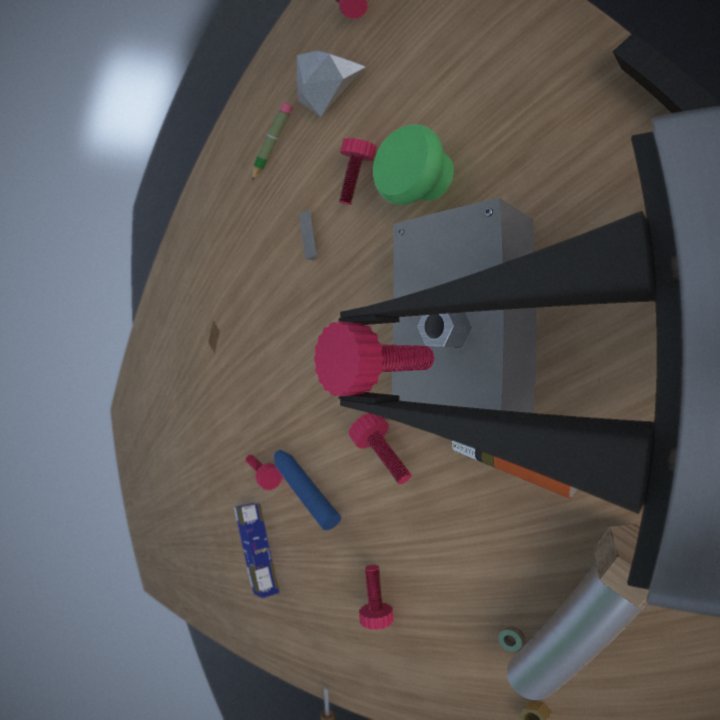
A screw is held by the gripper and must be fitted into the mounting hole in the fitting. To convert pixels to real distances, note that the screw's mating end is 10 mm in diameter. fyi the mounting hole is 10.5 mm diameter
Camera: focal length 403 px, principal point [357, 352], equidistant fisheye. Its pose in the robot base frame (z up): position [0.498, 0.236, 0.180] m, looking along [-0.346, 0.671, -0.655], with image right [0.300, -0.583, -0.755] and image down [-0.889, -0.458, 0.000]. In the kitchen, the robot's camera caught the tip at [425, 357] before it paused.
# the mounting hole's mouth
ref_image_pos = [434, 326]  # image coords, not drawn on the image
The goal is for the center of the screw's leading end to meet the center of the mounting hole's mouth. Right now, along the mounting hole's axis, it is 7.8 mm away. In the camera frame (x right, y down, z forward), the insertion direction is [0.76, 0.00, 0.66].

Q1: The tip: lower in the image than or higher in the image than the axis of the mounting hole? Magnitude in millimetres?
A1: Lower, 12.9 mm
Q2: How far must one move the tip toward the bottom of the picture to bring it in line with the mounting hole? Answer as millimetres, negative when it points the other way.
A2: -12.9
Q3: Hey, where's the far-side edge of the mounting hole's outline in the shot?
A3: [424, 326]
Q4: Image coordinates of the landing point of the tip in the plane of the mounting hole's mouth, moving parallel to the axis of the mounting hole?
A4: [437, 357]
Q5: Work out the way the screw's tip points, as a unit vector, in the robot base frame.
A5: [0.00, 0.00, -1.00]
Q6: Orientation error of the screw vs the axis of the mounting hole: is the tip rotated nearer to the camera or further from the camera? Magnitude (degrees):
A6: 0°
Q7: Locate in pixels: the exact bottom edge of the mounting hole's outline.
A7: [433, 338]
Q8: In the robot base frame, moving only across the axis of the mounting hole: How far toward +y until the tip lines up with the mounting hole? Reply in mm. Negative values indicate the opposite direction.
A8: +7.3
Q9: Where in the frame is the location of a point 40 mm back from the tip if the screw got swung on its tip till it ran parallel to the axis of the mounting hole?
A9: [347, 358]
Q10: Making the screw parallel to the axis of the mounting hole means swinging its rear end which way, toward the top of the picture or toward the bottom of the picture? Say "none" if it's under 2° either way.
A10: none
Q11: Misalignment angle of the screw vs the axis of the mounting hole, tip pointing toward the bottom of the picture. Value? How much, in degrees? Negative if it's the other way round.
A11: 0
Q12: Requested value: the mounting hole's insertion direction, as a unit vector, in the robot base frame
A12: [0.00, 0.00, -1.00]
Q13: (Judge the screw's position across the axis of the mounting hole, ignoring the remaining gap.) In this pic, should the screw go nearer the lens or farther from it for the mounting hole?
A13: Farther
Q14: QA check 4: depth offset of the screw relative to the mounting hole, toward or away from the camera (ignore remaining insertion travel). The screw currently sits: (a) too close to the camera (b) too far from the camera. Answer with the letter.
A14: a
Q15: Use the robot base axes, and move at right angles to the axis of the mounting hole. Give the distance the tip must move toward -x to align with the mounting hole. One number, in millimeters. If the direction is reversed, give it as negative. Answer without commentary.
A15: -10.9
